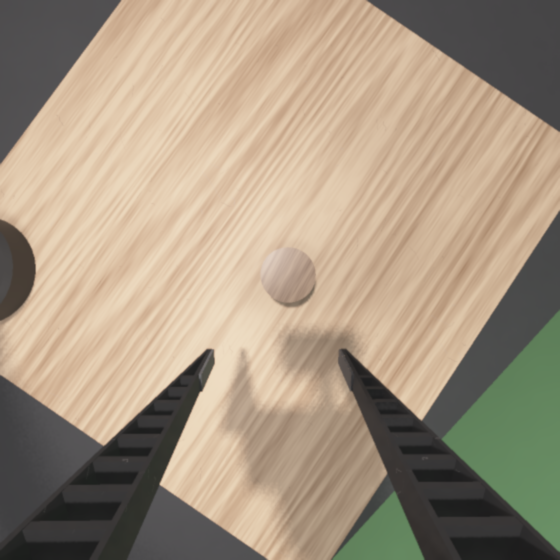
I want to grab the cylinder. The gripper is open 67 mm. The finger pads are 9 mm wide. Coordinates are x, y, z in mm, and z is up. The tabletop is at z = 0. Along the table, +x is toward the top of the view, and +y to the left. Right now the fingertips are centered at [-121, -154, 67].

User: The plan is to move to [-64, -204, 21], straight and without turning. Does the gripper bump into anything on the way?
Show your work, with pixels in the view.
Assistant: Path of the gripper's tip: [276, 355] to [343, 260]
Height above the table: 67 mm to 21 mm
After 77 mm, a finger hits the cylinder at [286, 275].
Answer: Yes

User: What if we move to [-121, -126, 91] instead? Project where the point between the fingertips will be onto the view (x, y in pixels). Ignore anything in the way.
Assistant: [212, 372]

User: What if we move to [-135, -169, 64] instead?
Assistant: [303, 380]
